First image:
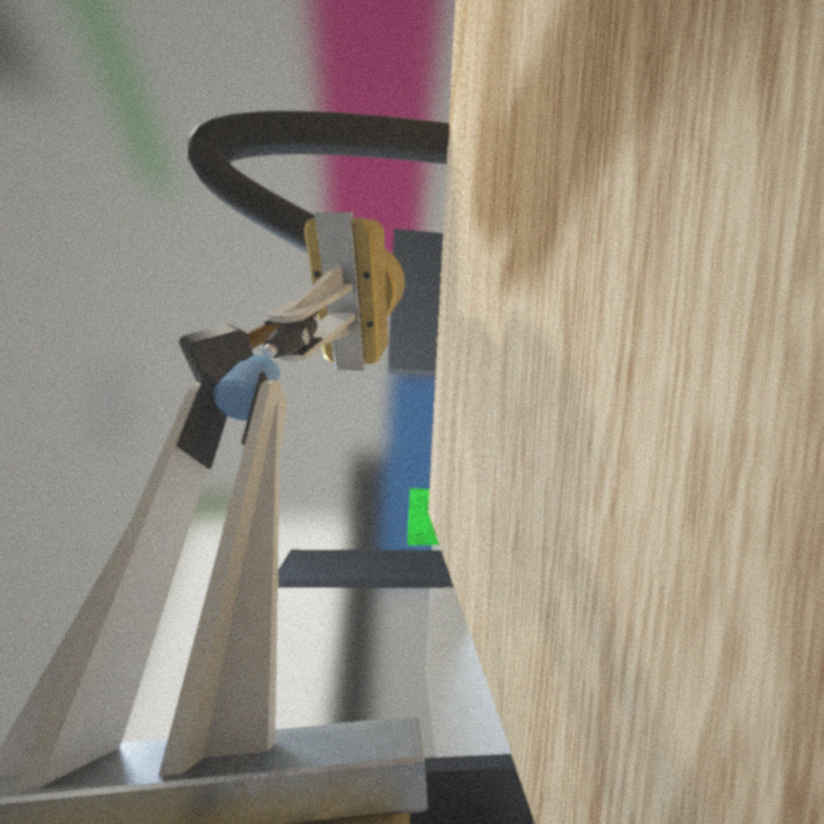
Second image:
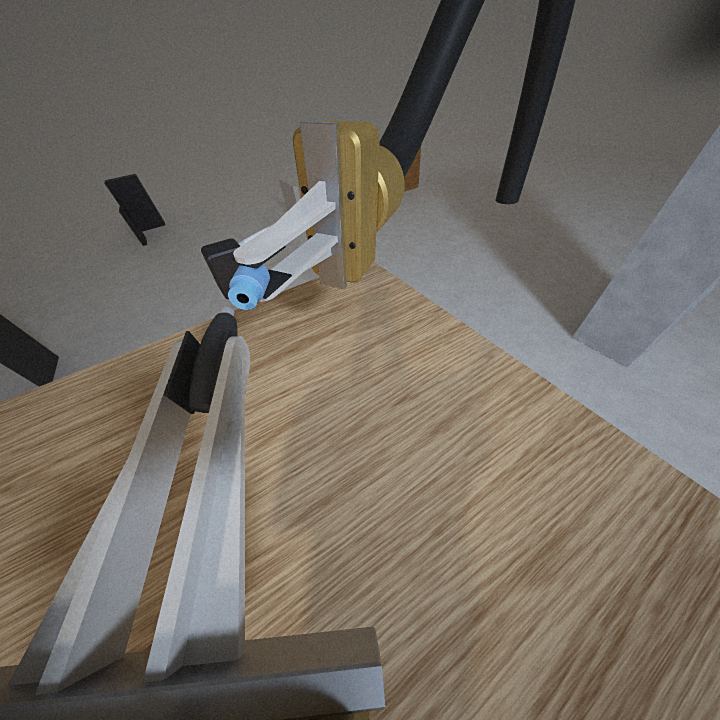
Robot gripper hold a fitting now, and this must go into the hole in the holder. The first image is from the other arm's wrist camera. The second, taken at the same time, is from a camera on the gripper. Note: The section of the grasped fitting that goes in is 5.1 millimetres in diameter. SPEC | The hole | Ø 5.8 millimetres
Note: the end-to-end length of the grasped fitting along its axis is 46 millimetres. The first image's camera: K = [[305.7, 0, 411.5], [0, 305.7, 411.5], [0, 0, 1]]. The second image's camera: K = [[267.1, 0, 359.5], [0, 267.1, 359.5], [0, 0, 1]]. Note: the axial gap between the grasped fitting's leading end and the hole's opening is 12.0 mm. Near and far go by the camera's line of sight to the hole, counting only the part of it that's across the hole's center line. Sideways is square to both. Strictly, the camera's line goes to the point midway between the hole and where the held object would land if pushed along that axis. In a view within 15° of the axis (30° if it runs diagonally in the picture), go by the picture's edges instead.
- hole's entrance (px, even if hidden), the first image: (262, 371)
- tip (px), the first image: (266, 353)
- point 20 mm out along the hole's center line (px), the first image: (277, 351)
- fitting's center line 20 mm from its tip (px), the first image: (288, 338)
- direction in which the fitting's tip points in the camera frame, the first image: [-0.12, 0.51, -0.85]
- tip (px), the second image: (228, 310)
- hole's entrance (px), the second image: (242, 298)
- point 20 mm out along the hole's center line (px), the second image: (229, 325)
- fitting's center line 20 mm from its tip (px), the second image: (218, 347)
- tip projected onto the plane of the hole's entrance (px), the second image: (236, 295)
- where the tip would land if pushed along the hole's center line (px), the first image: (256, 365)
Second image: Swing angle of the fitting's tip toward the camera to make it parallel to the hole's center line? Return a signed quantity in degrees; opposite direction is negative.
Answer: -7
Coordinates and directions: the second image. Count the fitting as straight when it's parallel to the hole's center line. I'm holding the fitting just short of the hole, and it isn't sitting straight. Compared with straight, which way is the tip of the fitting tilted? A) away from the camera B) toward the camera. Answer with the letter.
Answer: B
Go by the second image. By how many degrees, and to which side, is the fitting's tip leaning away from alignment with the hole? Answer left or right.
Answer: 9 degrees, left
